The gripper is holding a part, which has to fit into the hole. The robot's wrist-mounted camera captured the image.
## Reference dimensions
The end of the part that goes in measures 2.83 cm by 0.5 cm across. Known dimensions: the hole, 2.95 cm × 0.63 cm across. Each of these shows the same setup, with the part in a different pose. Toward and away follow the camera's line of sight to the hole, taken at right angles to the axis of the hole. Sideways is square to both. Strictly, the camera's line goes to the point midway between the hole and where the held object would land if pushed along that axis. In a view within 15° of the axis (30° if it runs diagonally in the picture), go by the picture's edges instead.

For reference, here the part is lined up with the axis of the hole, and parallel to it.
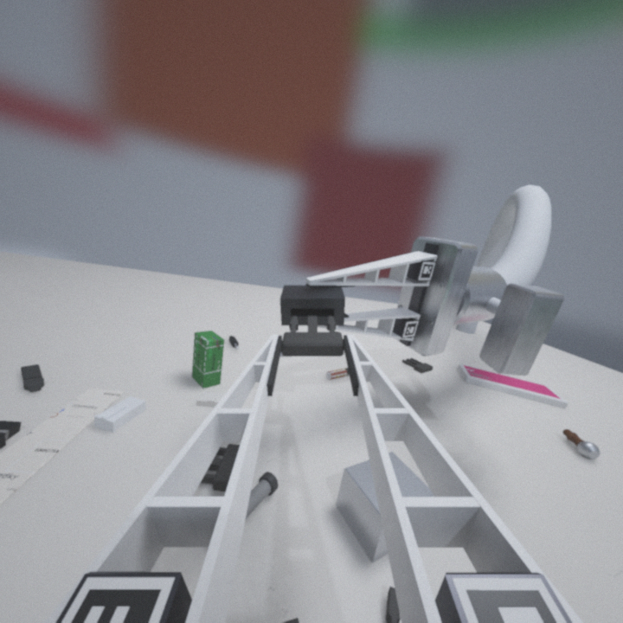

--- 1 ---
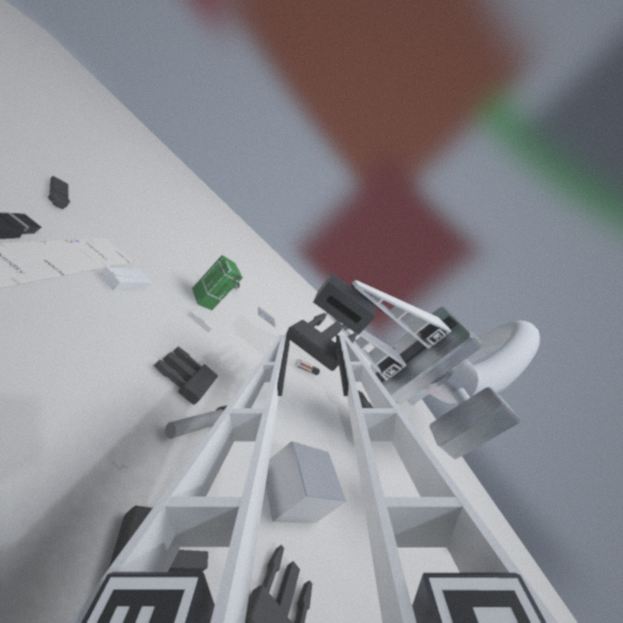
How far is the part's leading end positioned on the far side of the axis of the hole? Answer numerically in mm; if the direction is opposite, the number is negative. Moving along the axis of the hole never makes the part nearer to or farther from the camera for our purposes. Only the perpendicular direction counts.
-1.2

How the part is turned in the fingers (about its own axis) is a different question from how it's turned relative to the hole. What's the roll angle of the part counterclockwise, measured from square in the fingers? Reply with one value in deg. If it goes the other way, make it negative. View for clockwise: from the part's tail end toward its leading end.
-26

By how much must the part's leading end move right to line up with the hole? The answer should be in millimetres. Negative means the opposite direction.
1.9

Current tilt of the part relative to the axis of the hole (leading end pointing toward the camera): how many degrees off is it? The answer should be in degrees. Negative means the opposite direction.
-2

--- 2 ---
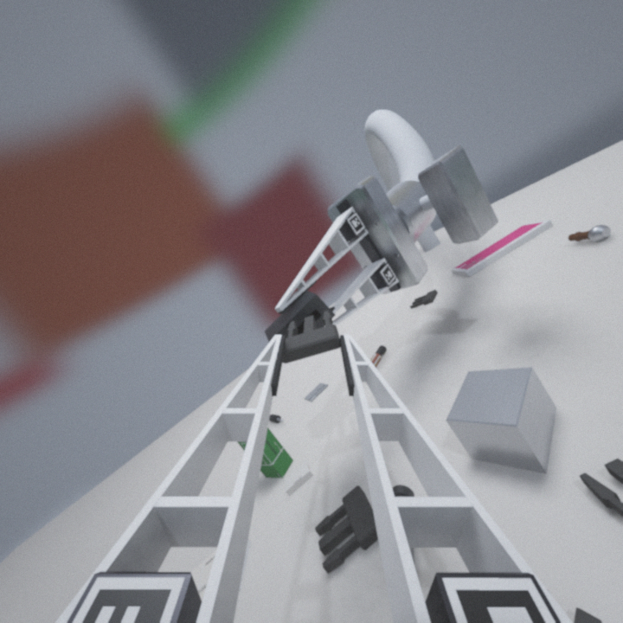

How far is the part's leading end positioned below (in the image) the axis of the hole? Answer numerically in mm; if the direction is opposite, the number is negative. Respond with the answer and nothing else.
-6.4

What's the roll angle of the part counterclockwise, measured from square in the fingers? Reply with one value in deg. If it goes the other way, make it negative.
19

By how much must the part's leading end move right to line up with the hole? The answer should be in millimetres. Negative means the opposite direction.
-3.5

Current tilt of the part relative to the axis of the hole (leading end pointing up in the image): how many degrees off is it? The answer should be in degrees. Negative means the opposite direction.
14

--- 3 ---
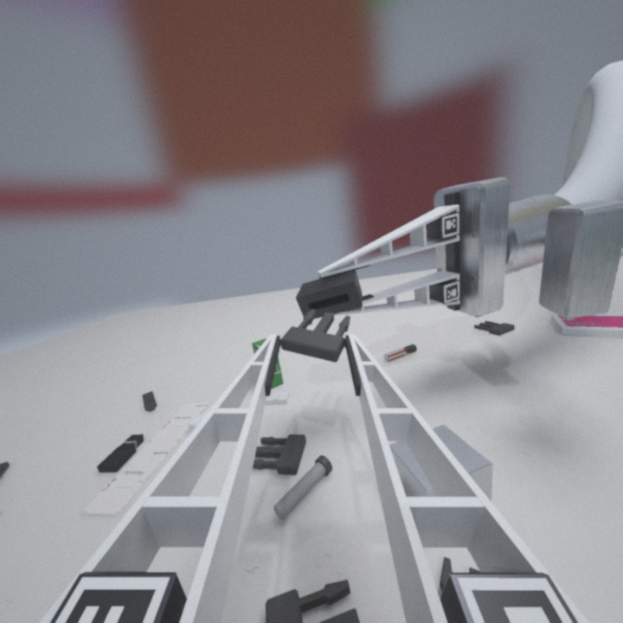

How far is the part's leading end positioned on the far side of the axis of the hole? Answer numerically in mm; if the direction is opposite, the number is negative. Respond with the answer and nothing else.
-1.8

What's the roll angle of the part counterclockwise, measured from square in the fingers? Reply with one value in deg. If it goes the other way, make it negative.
2

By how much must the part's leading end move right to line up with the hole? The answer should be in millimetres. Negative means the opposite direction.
-3.1

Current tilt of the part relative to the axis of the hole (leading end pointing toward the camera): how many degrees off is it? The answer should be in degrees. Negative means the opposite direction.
7

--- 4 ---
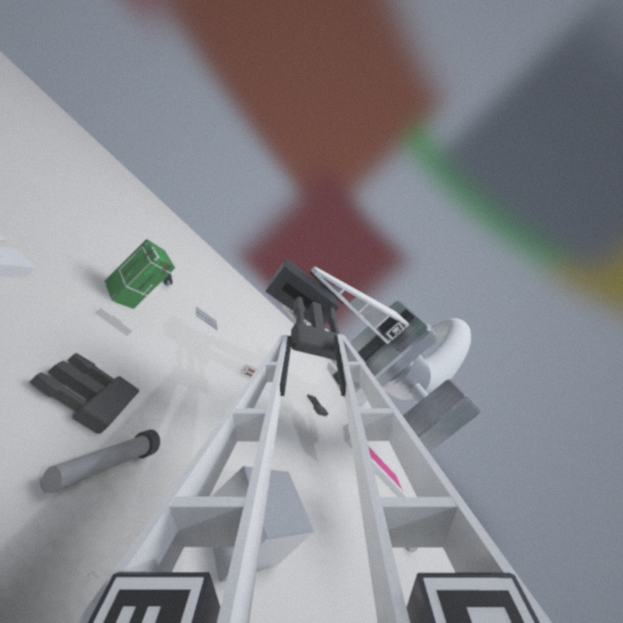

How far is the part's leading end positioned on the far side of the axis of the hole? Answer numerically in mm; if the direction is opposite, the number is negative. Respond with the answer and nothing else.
3.0

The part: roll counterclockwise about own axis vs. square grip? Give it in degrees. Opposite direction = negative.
-28

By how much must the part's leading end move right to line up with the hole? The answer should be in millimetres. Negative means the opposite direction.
-7.0

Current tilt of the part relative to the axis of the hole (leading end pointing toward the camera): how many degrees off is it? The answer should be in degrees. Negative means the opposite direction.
24

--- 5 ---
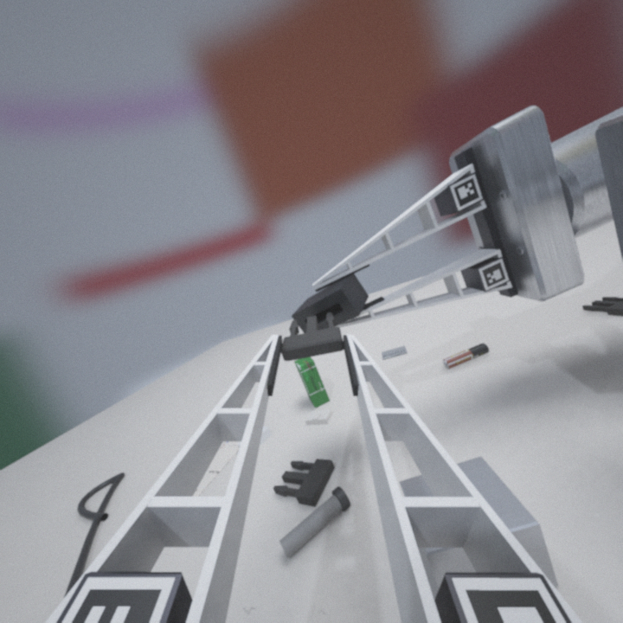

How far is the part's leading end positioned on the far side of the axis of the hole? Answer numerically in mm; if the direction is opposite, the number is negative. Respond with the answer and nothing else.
3.7

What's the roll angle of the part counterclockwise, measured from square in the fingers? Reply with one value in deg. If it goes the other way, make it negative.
13

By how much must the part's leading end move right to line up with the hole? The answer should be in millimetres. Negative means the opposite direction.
4.0

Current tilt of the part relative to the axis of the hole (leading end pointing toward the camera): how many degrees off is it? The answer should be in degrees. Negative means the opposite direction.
-17

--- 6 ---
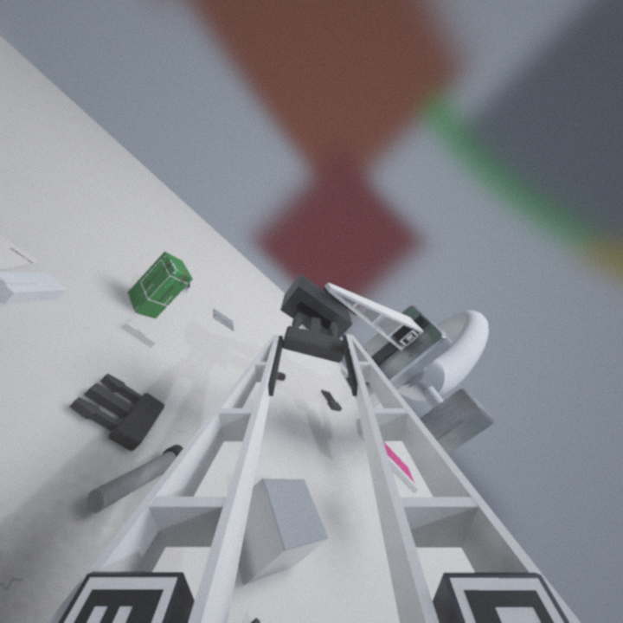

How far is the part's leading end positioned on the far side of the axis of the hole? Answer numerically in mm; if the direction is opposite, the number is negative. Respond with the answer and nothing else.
1.7

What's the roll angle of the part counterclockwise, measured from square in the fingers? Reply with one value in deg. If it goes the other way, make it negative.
-15

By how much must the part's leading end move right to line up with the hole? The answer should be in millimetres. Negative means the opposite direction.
0.9

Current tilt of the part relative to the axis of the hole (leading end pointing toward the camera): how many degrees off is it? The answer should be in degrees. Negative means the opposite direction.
-2

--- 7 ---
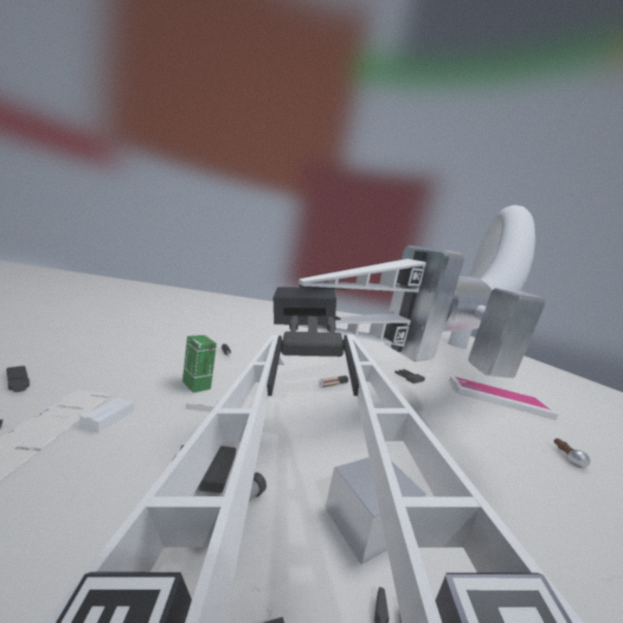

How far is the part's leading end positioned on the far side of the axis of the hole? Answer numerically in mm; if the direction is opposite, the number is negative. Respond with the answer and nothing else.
-0.2

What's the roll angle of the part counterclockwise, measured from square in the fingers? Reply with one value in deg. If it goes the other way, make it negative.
-2

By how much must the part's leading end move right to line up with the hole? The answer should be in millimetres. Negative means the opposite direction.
-5.2

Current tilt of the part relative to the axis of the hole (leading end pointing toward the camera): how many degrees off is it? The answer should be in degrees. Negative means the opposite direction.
4
